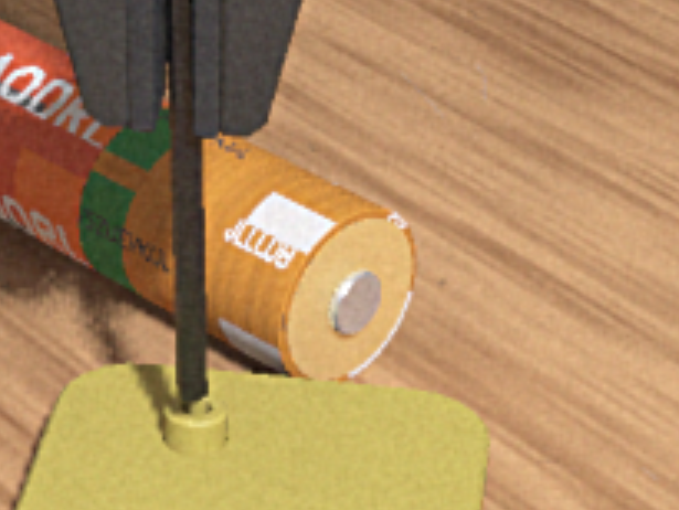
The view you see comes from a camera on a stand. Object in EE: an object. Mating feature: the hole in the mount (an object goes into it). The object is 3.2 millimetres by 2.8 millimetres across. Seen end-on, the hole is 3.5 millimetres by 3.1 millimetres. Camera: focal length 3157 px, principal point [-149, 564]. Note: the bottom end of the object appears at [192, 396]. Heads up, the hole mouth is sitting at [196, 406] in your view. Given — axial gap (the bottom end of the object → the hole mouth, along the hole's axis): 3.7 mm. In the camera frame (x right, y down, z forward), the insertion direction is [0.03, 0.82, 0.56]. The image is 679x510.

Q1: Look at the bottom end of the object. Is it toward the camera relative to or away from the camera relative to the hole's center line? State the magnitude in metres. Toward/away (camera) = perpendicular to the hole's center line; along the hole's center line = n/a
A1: Toward, 0.0039 m

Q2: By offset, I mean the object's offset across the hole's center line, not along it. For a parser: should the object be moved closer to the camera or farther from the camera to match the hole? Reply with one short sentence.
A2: It should be moved farther from the camera.

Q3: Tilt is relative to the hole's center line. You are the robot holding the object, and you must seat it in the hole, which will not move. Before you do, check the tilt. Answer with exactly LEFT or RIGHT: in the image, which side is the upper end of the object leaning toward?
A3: LEFT

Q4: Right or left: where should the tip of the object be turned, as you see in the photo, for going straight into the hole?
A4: left

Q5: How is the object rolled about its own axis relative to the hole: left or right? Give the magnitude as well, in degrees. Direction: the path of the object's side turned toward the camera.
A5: Can't tell exactly from this view: probably between 22° left and 26° right. A closer look or another angle would help.
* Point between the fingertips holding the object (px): [180, 113]
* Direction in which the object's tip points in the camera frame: [0.08, 0.83, 0.56]
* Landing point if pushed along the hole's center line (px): [191, 426]
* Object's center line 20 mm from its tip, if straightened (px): [197, 221]
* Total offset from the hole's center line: 0.0040 m
